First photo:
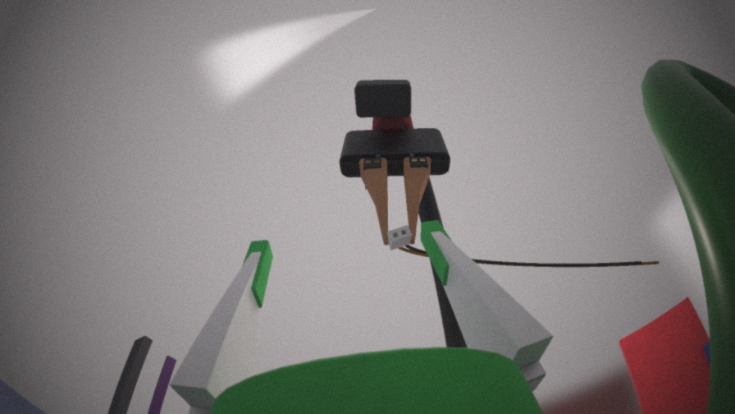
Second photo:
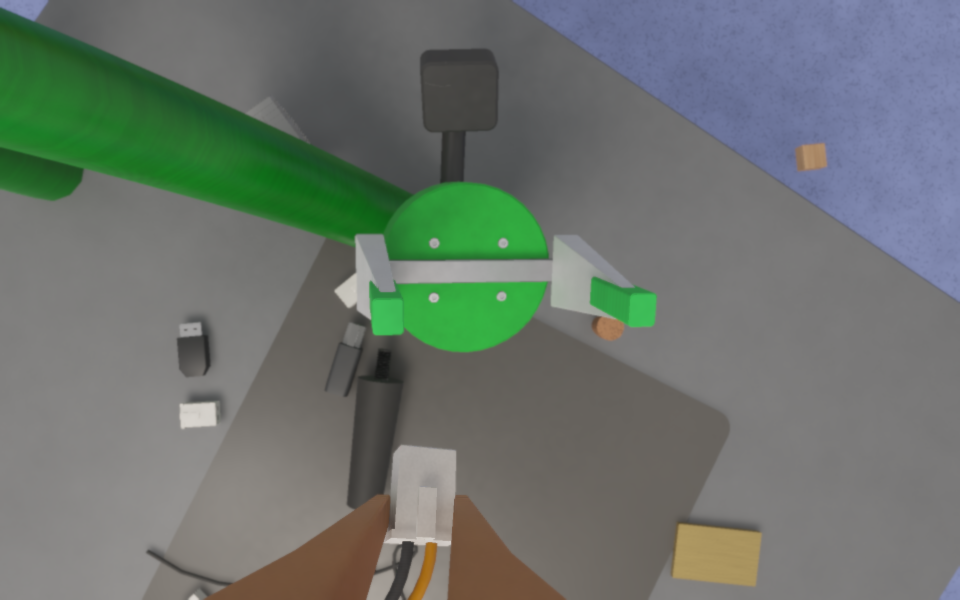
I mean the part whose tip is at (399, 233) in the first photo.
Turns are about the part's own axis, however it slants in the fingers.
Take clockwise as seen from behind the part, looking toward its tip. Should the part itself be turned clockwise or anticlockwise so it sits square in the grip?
anticlockwise

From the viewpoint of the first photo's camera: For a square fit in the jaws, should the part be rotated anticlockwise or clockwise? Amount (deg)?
clockwise, 18°

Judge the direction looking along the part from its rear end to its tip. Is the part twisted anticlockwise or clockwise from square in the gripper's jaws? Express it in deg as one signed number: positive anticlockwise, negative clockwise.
-18
